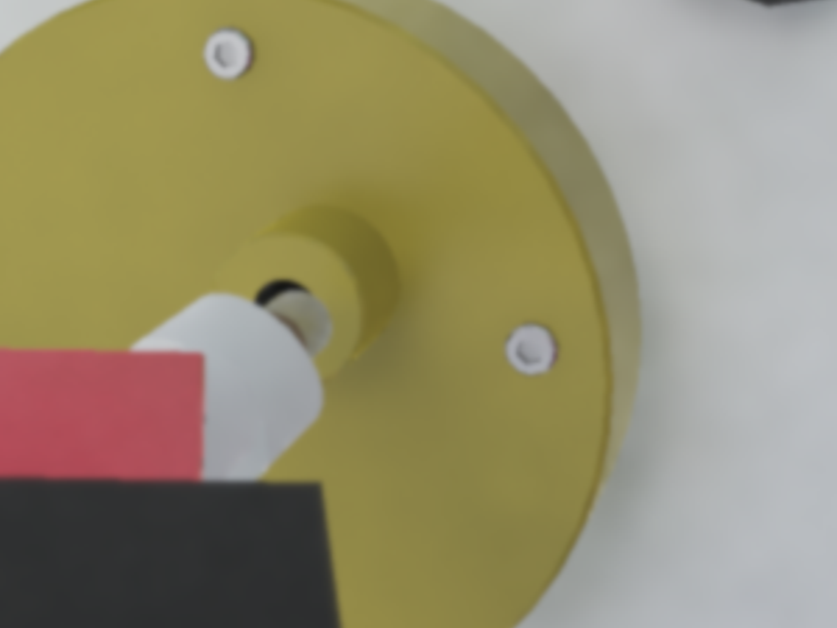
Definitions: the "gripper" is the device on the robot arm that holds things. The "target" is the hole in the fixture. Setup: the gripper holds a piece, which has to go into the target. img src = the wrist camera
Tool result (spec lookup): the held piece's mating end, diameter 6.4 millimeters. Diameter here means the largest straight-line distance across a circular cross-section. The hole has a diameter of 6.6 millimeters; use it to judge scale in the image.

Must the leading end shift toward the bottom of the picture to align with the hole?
Yes
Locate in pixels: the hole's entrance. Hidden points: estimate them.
(285, 312)
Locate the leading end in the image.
(301, 322)
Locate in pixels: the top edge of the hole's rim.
(285, 279)
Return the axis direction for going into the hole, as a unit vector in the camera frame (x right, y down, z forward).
[0.37, -0.25, 0.89]
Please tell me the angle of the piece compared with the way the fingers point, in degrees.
19.2 degrees
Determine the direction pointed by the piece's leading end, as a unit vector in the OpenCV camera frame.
[0.37, -0.25, 0.89]
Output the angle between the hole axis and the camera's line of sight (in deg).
22.8 degrees
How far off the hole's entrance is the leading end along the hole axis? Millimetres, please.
10.2 mm
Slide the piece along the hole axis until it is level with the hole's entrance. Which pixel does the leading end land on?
(331, 296)
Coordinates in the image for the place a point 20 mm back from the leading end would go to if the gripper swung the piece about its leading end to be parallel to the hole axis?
(230, 381)
